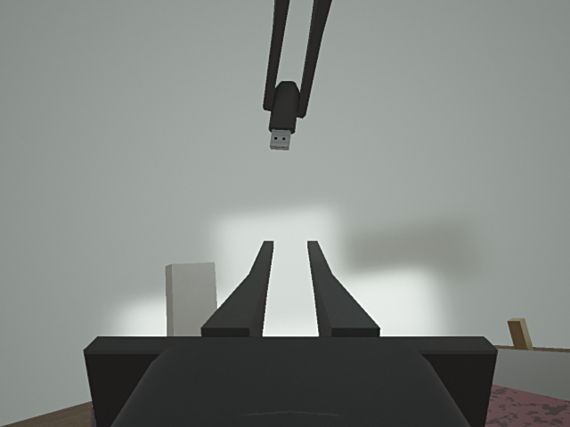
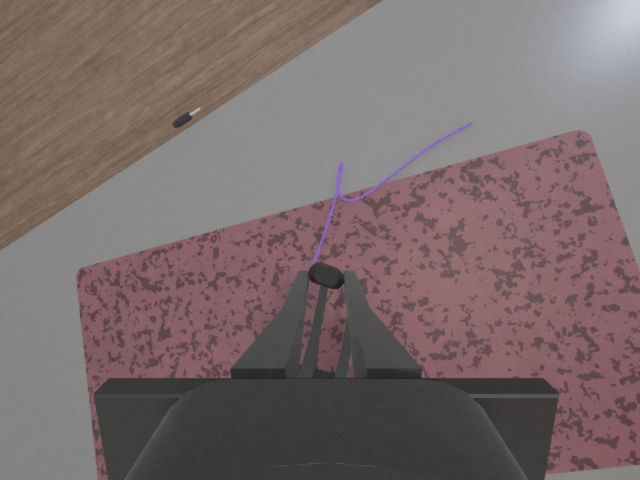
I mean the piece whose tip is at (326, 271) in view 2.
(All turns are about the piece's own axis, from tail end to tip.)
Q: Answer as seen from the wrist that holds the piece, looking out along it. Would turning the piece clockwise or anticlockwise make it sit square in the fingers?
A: Anticlockwise
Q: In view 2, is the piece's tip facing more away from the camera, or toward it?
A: Away
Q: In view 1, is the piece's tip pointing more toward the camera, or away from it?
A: Toward
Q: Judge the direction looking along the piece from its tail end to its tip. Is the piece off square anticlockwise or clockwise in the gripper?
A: Clockwise
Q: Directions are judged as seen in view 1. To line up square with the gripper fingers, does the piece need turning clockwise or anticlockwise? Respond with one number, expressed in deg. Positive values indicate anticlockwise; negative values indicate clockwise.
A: -19.4
